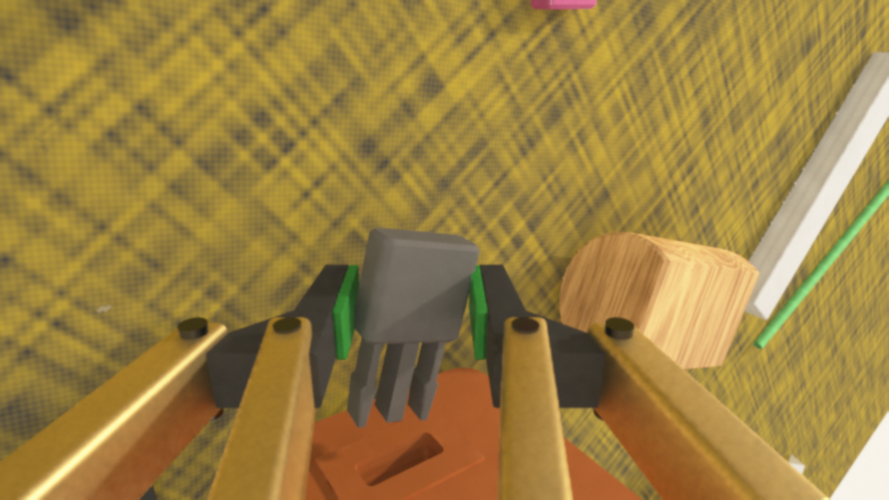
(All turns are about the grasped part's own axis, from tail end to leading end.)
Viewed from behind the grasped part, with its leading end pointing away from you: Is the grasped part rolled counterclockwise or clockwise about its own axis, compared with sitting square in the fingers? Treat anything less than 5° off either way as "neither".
counterclockwise
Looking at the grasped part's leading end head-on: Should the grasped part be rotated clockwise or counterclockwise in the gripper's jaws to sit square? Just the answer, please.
counterclockwise
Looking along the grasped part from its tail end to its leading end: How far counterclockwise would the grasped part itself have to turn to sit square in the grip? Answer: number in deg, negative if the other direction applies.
-29
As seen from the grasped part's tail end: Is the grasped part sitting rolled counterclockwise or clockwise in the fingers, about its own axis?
counterclockwise
